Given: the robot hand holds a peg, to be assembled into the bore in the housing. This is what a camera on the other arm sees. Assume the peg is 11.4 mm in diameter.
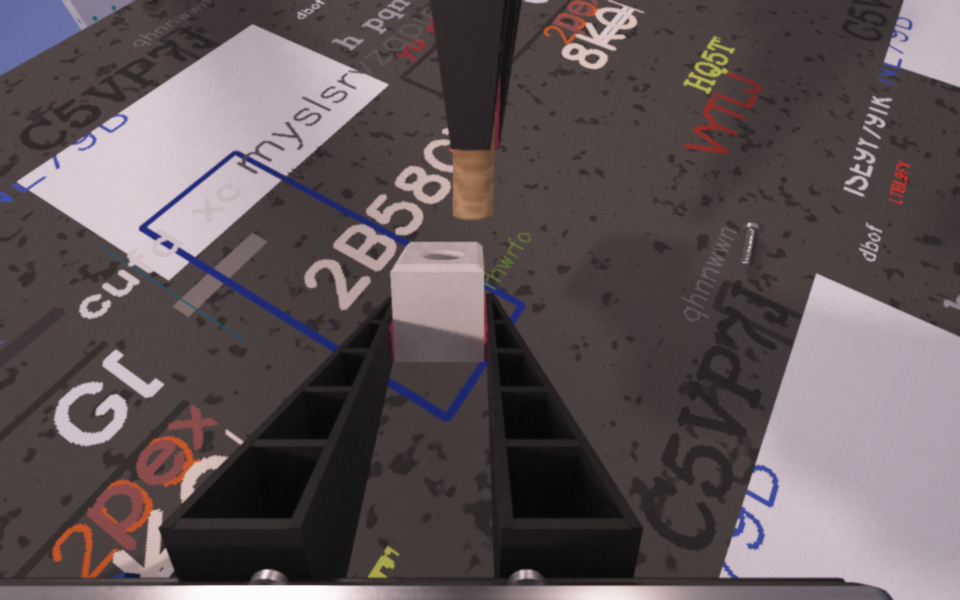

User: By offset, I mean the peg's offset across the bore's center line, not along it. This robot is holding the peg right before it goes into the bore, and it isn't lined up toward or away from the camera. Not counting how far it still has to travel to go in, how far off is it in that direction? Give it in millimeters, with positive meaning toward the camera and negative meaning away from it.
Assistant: +2.3 mm
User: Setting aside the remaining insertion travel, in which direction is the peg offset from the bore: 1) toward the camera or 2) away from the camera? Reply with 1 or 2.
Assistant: 1
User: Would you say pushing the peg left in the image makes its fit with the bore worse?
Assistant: No
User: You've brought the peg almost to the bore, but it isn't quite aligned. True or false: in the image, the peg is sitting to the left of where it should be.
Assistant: False
